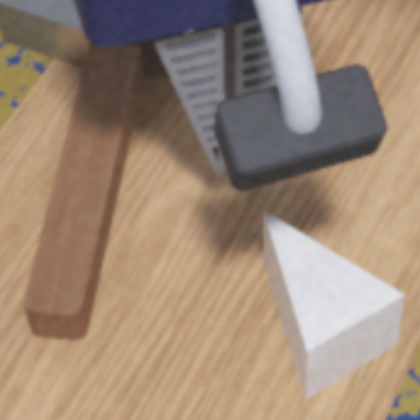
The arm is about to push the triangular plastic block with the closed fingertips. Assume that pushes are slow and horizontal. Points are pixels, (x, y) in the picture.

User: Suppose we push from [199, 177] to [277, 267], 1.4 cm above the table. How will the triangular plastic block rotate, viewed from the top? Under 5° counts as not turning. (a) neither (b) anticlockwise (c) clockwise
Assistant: a
